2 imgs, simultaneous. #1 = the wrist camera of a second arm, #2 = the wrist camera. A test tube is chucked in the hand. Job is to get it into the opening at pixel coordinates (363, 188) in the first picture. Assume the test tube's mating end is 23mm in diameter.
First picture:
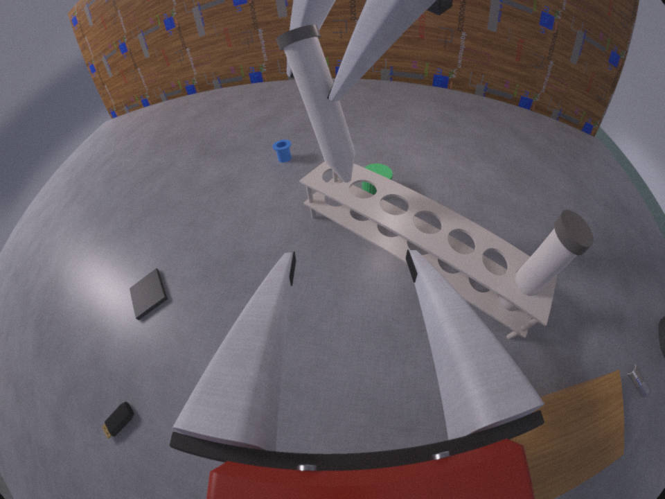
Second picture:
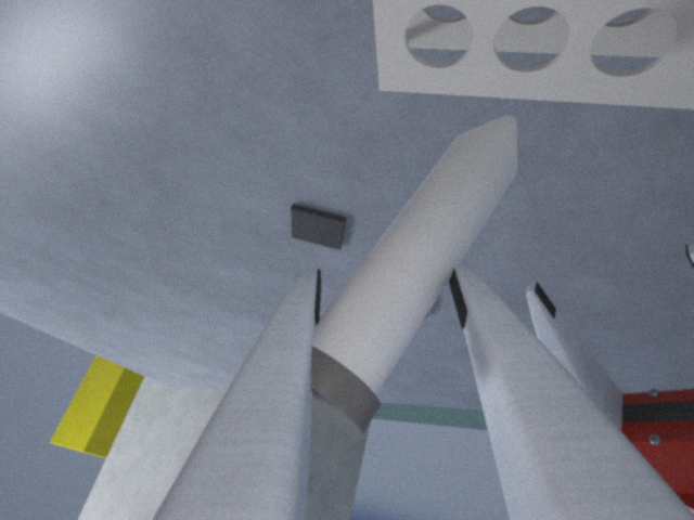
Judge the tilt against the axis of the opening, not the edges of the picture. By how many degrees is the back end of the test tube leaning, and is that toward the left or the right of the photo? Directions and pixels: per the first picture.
15°, toward the left.

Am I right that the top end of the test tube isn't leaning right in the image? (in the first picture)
Yes

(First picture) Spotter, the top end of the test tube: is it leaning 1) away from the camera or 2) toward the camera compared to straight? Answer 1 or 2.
1

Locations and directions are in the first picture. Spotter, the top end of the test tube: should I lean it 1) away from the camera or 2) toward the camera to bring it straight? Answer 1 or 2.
2

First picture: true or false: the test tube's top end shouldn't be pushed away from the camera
true

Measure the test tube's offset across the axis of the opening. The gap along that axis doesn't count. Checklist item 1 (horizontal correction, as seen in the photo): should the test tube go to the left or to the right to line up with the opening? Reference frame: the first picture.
Right

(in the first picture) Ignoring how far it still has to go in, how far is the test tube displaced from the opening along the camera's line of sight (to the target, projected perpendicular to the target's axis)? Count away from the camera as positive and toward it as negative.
-13.0 mm

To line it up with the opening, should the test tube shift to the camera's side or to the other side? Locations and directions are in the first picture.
the other side
